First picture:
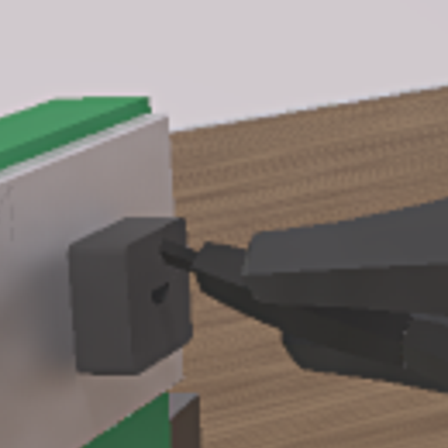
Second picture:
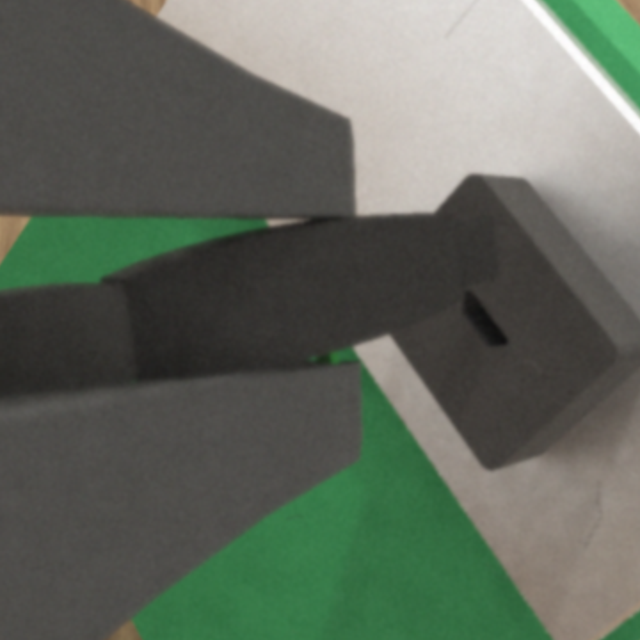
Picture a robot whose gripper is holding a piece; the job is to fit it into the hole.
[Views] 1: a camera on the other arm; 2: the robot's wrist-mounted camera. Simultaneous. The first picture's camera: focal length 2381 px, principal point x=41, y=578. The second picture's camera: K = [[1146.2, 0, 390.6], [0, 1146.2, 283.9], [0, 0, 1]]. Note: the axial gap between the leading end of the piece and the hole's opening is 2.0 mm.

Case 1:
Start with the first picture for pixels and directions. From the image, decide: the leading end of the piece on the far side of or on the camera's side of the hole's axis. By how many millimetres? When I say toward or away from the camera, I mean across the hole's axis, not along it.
camera's side, 3.8 mm

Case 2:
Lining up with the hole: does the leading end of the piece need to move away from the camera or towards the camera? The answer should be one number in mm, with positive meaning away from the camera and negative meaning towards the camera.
3.8

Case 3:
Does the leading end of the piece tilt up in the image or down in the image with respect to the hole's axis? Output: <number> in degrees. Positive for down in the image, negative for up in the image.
-18.0

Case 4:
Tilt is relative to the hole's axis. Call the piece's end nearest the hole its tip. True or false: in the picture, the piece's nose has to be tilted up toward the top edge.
False

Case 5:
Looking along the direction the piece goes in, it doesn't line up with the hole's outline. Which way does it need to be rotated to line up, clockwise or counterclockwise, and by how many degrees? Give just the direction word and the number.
counterclockwise 40.5

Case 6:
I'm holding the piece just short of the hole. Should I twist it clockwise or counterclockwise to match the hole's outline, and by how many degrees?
Counterclockwise, 40.5 degrees.

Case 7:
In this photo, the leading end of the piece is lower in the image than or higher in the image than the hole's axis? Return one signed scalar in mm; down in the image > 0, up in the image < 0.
-4.5
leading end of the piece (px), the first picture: x=164, y=252
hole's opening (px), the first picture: x=160, y=294
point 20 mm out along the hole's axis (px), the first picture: x=335, y=297
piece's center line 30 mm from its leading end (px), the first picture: x=421, y=346
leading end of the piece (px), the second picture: x=491, y=245
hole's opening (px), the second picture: x=481, y=322
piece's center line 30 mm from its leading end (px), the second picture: x=96, y=334
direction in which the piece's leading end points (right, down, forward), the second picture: [0.78, -0.18, 0.60]
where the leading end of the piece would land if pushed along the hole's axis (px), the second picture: x=505, y=245
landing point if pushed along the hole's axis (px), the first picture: x=147, y=252

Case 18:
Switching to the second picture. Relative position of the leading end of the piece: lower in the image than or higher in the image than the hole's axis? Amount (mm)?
higher, 5.4 mm

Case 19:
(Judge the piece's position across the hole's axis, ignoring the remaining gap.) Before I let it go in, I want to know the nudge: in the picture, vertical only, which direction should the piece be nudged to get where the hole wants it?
Down
